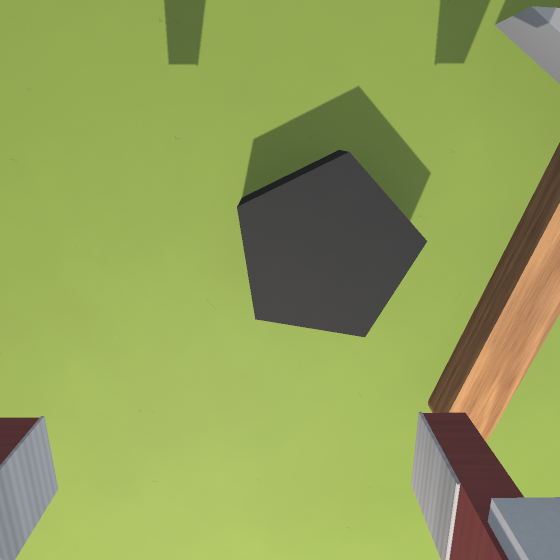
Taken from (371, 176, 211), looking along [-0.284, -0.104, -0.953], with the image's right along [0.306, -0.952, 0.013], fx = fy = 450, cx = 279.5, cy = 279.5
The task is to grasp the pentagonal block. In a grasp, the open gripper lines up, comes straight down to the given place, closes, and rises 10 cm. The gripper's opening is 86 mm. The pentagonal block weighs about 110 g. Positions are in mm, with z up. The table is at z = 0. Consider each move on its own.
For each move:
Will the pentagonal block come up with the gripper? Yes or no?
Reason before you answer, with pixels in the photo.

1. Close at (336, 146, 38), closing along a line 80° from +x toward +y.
Open fingertips: (222, 197) and (412, 295)
Their height above the table: 38 mm
Way in: clear.
Between the pads: nothing. They close 8 mm short of it.
Answer: No

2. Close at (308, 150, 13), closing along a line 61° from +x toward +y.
Open fingertips: (219, 222) and (346, 350)
Their height above the table: 13 mm
Way in: clear.
The fingers overlap it by 17 mm from their tips.
They meet a corner or a slope.
That's too steep for friction to hold.
Answer: No

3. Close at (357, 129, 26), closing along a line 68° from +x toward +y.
Open fingertips: (292, 136) and (444, 271)
Their height above the table: 26 mm
Way in: clear.
The fingers overlap it by 4 mm from their tips.
Width at the pads: 60 mm
Once gripped, the pads press on it about 20° from head-on.
Weight: about 110 g
Center of mass: (323, 246), 26 mm horizontally from the middle of where it's gripped
The pads can hold that.
Answer: Yes
